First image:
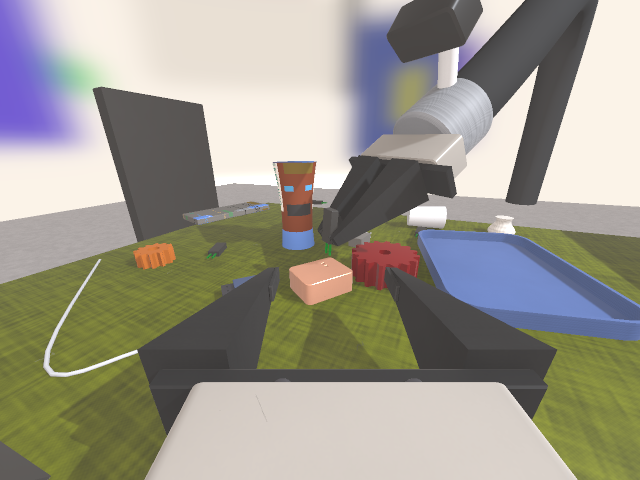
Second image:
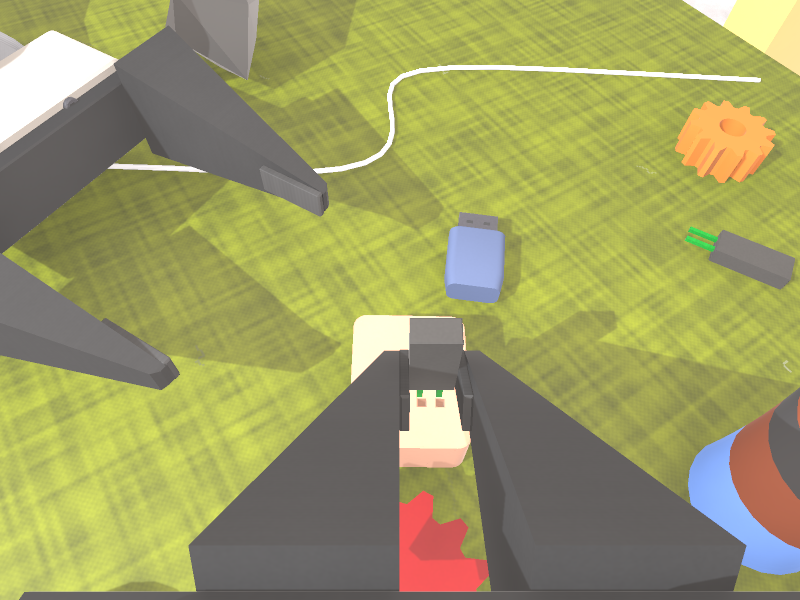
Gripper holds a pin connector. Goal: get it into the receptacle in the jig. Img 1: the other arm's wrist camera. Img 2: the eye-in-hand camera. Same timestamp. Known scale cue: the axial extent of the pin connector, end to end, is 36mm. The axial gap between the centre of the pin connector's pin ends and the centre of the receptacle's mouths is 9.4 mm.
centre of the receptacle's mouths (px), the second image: (431, 402)
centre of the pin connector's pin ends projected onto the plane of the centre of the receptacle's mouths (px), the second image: (426, 408)
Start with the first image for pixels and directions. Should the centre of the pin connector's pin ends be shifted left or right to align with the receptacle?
left
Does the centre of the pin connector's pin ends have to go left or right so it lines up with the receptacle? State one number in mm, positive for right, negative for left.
-2
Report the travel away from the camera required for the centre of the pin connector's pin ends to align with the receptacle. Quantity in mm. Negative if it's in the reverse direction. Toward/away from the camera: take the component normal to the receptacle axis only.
0
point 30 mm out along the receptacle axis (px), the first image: (324, 229)
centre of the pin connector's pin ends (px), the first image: (327, 254)
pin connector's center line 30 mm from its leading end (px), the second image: (435, 343)
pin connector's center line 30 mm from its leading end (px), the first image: (330, 217)
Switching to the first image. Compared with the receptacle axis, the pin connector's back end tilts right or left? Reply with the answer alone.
right
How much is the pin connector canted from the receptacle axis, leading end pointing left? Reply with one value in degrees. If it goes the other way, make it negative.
4
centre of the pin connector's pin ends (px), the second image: (429, 394)
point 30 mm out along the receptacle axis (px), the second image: (442, 350)
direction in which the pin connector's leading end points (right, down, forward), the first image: [-0.05, 0.93, 0.37]
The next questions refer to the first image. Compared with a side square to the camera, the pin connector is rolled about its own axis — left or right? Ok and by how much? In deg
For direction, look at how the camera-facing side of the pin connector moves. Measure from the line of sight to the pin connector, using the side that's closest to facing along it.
Unclear from this view: probably between 19° right and 76° right. I'd look again from closer, or from another side.
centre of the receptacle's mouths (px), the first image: (324, 264)
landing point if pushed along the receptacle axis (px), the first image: (327, 264)
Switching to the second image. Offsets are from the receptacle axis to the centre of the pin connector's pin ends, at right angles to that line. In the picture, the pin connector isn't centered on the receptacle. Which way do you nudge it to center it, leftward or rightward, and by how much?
Rightward, 1 mm
